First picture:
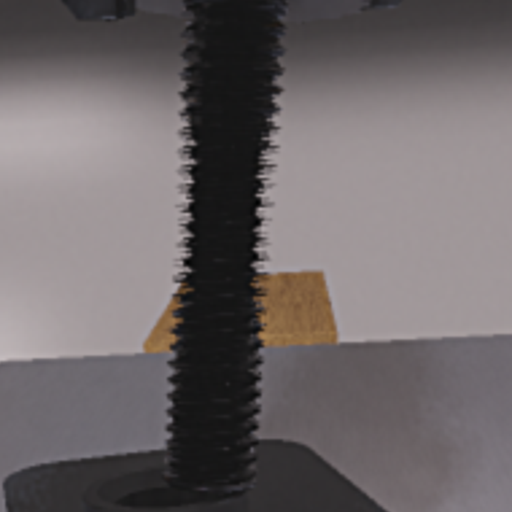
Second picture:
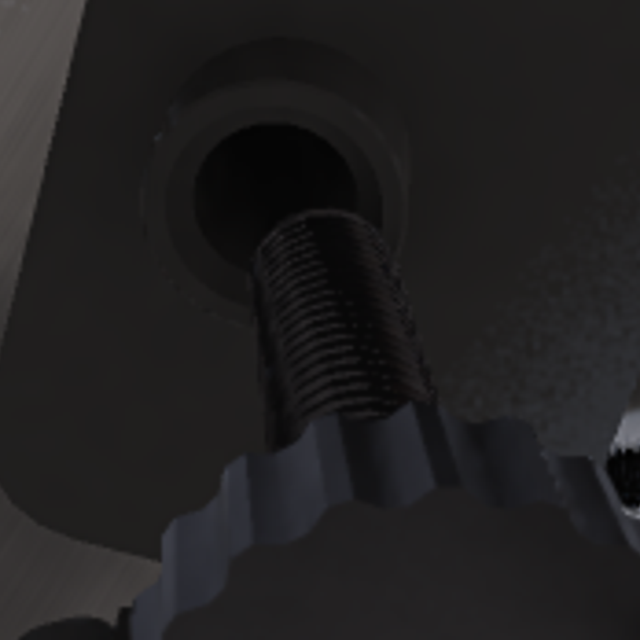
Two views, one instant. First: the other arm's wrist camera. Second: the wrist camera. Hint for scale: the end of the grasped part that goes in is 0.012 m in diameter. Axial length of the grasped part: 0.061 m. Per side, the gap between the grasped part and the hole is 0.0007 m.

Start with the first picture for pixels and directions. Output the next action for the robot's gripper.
Tilt the grasped part's back end 7 deg left and 4 deg closer to the camera, pivoting on its tip. Move the grasped part 0.0057 m left and 0.0028 m farther from the camera. Then slide it straight in.
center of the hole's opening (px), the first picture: (164, 486)
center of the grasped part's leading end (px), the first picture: (209, 483)
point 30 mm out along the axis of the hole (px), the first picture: (145, 236)
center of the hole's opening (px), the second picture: (273, 210)
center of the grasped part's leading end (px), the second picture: (322, 274)
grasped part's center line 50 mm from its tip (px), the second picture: (396, 622)
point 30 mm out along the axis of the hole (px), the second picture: (237, 377)
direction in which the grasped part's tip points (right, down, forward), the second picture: [-0.12, -0.34, 0.93]
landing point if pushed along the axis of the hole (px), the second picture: (322, 269)
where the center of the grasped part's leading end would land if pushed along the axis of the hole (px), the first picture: (209, 490)
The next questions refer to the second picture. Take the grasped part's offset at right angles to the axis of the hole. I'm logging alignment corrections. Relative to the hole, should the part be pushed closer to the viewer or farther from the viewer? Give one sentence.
It should be pushed closer to the viewer.
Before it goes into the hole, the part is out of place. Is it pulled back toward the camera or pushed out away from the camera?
Pushed out
